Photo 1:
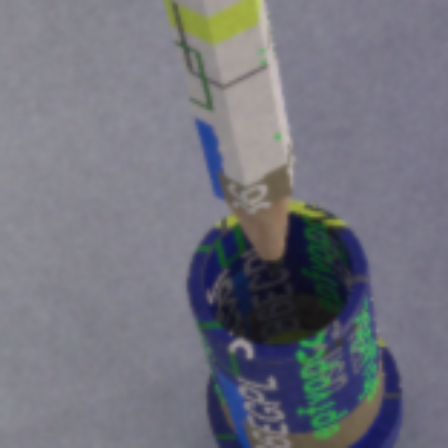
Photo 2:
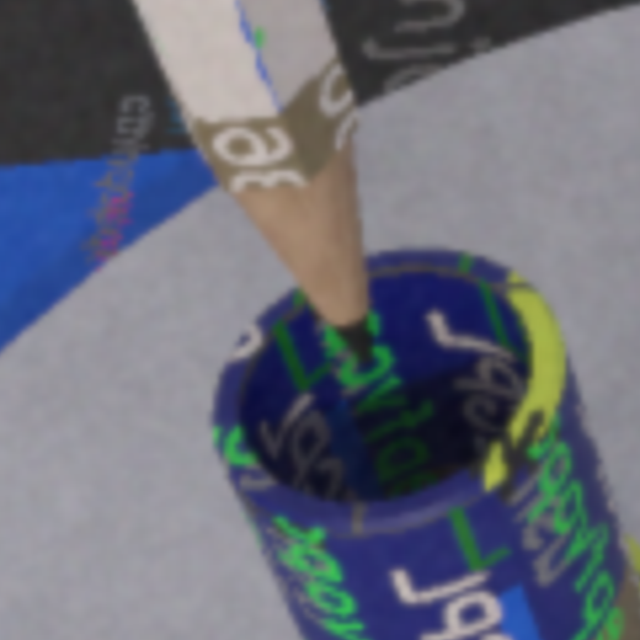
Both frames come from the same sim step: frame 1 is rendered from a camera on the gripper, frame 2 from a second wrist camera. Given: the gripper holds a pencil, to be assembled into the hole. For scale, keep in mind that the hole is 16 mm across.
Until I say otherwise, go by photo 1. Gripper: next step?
It's lined up and straight, so guide it straight in.

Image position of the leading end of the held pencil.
[275, 272]

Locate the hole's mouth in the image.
[277, 277]

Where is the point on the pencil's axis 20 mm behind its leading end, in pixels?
[250, 157]

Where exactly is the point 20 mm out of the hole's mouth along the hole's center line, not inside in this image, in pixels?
[252, 165]

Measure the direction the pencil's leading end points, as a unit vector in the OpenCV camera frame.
[0.02, 0.33, 0.94]

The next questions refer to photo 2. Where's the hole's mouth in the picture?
[384, 381]

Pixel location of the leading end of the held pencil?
[366, 359]

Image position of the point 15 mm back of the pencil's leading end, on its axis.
[288, 160]

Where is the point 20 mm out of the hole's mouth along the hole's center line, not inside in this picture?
[281, 113]

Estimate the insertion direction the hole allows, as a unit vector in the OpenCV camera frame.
[0.25, 0.55, 0.80]

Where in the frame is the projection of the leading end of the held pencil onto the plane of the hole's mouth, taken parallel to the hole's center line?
[375, 382]

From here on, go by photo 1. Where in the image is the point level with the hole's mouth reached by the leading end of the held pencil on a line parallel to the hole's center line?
[277, 281]
